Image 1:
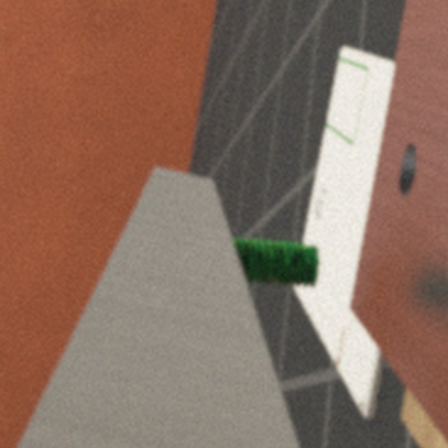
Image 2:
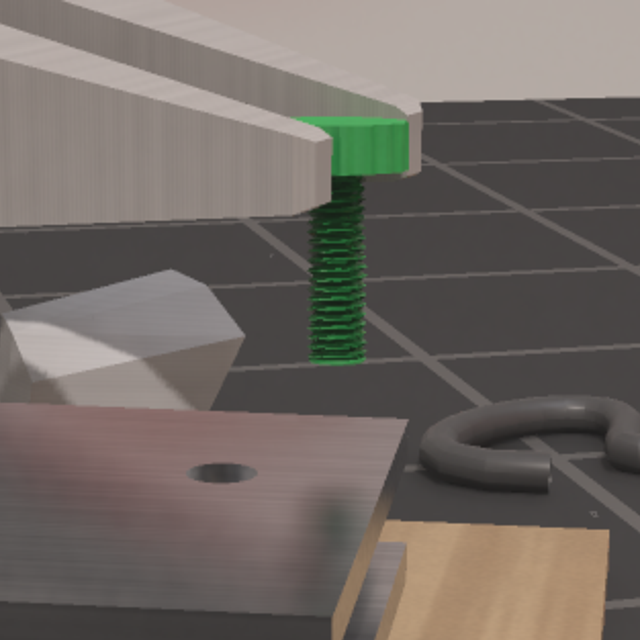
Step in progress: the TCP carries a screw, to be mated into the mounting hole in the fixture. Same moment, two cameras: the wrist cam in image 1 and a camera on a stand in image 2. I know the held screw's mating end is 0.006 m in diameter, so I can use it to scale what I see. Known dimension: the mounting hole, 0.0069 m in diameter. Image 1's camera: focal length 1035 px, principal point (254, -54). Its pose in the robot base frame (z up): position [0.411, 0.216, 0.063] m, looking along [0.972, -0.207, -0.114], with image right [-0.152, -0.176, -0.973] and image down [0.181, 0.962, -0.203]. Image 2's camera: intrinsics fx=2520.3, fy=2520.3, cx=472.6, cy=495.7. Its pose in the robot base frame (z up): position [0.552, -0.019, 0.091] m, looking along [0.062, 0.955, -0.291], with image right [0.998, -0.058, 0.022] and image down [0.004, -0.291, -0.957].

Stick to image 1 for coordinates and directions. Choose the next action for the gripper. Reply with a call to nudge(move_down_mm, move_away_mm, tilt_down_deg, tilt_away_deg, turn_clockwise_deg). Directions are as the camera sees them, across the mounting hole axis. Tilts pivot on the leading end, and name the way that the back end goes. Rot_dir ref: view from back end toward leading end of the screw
nudge(-14.3, -11.5, -5, 0, 0)
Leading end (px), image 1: (315, 266)
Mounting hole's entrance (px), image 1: (407, 170)
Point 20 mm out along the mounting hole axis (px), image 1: (257, 142)
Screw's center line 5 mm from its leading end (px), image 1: (279, 263)
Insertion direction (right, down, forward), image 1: [0.97, 0.20, 0.11]
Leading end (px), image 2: (336, 361)
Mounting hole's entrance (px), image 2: (221, 473)
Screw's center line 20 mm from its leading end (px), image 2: (336, 161)
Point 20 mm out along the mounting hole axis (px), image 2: (220, 267)
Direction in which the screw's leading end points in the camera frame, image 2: [-0.01, 0.98, 0.21]
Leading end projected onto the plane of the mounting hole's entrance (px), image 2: (336, 432)
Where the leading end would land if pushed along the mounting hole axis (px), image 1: (368, 275)
